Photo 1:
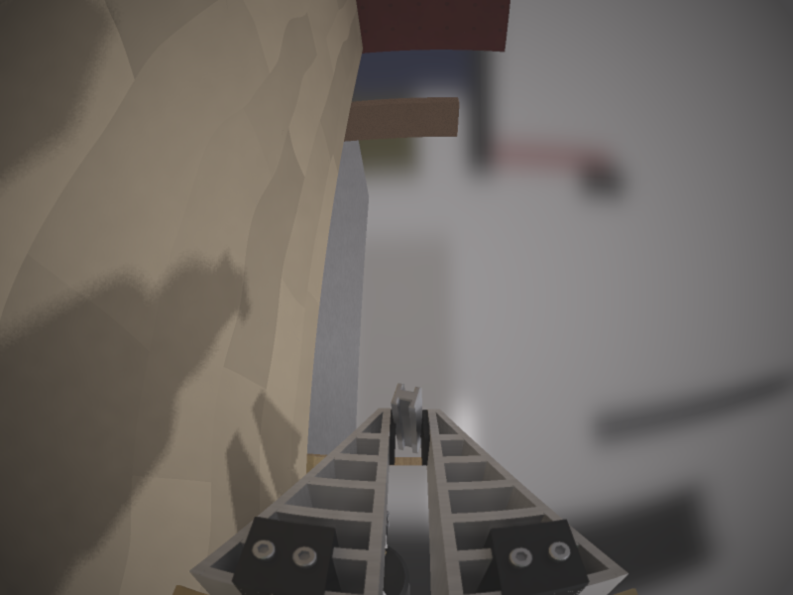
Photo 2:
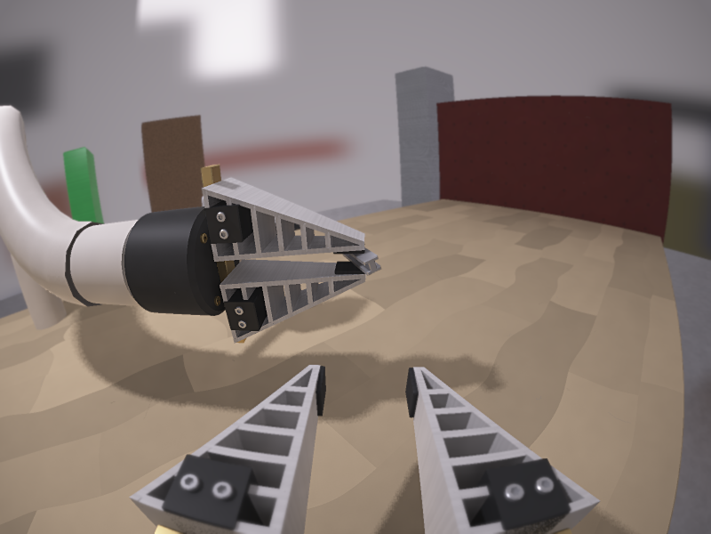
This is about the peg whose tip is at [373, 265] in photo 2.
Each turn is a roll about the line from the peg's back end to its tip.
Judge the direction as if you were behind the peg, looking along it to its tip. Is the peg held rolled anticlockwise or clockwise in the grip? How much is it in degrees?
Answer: Clockwise, 15°
